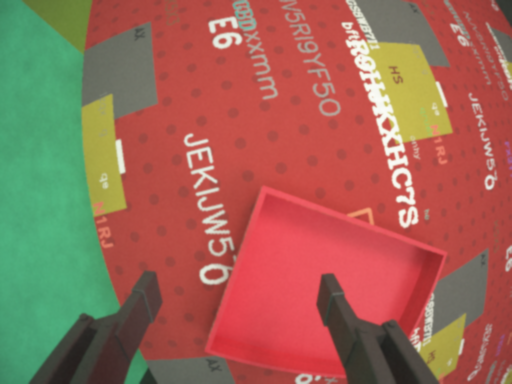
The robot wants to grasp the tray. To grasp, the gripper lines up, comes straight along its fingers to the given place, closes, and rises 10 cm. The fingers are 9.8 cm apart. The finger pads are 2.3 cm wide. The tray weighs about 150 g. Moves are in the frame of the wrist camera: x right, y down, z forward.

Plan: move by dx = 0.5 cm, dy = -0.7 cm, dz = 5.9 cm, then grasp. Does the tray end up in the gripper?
Yes
